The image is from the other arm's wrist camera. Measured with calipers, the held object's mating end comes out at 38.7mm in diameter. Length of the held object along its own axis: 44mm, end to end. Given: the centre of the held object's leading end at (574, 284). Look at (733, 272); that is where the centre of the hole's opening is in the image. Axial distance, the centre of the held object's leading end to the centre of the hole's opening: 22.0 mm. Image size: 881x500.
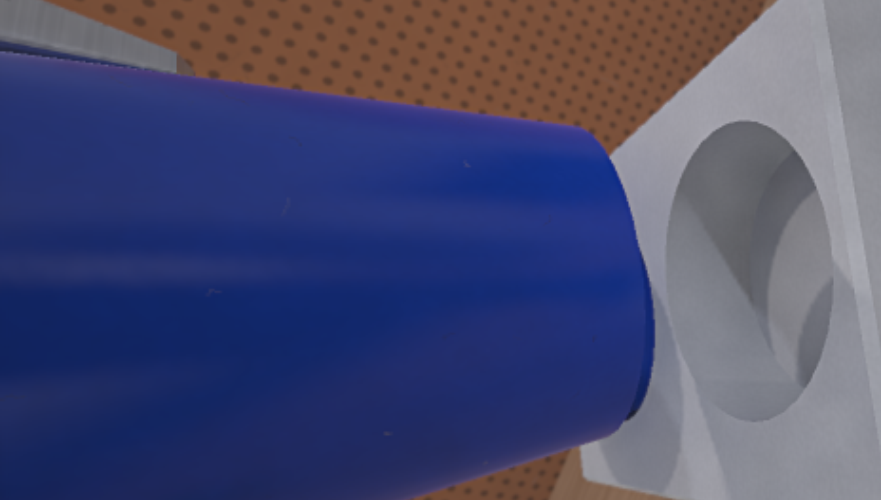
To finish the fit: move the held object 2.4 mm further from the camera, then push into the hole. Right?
No. That move goes the wrong way. Swing the held object's back end 2° toward the top of the picture, pivoting on its leading end. Shift the held object 2.4 mm nearer to the camera. Then push it straight in.
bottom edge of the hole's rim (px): (740, 419)
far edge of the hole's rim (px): (665, 275)
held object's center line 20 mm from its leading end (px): (376, 301)
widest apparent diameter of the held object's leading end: 313 px
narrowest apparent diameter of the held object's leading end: 116 px
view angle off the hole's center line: 57°
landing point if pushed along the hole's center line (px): (724, 277)
